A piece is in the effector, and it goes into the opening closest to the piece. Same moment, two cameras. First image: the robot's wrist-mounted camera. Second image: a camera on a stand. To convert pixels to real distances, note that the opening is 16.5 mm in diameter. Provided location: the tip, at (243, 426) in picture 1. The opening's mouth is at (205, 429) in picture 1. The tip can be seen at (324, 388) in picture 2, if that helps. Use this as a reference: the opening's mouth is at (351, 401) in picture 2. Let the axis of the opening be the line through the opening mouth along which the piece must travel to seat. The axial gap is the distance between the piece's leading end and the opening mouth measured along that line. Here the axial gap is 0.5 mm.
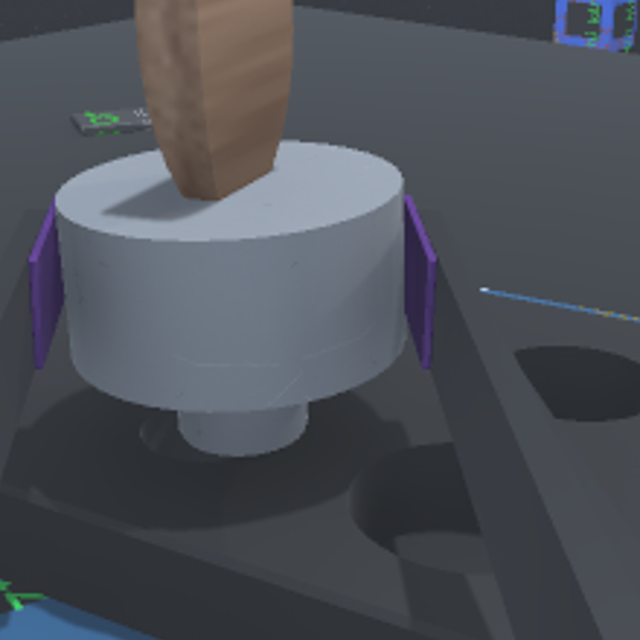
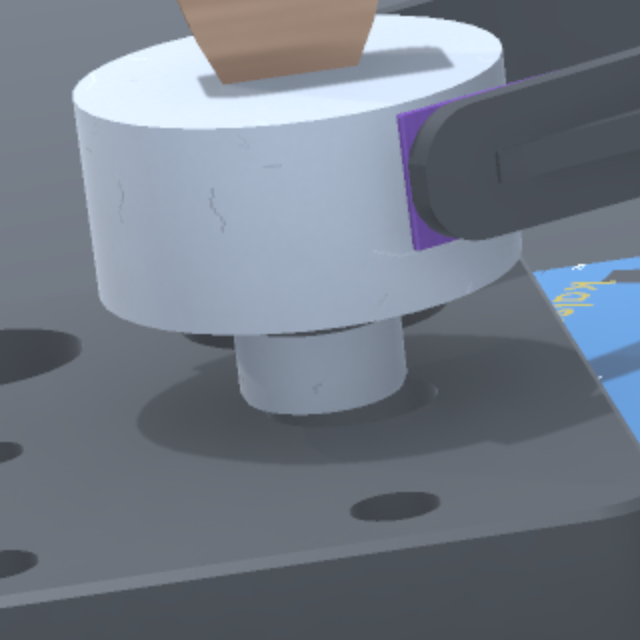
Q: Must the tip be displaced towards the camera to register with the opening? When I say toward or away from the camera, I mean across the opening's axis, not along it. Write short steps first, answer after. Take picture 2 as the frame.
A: Picture 2: tip at (324, 388), opening at (351, 401)
Picture 1: tip at (243, 426), opening at (205, 429)
Let g be the gap along the axis, d the offset away from picture 2's camera, and s the offset to the right in picture 2
s ≈ -2.5 mm
In picture 2 it looks 1.5 mm out along the axis: 0.96 g + 0.27 d = 1.5
In picture 1 it looks 4.7 mm across the axis (right is positive): 0.79 d - 0.61 s = 4.7
Solving: g = 0.4 mm, d = 4.0 mm
Final answer: Yes
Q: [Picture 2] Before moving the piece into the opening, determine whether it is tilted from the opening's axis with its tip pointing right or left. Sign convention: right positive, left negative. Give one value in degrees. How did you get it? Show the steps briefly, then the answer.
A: Tip at (324, 388)
30 mm back along its center line: (289, 85)
If it were straight, that would be at (285, 83)
The difference has a component of 3.0 px right
At about 10.65 px/mm, that's 3.0 / 10.65 = 0.3 mm
Its rear end leans asin(0.3 / 30) = 1° that way, so its tip points left
Final answer: -1
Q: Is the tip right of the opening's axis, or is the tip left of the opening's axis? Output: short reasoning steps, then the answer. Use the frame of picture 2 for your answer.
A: Tip at (324, 388), opening at (351, 401)
Gap along the axis ≈ 0.5 mm
Pushed straight in, it lands at (324, 392)
Its miss has a component of 25.7 px left
Scale that way ≈ 10.46 px/mm
Offset = 25.7 / 10.46 = 2.5 mm
Final answer: Left
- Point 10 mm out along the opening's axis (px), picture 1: (203, 356)
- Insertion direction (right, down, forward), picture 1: [0.02, 0.94, 0.35]
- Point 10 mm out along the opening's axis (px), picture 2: (339, 300)
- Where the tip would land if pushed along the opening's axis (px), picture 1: (243, 430)
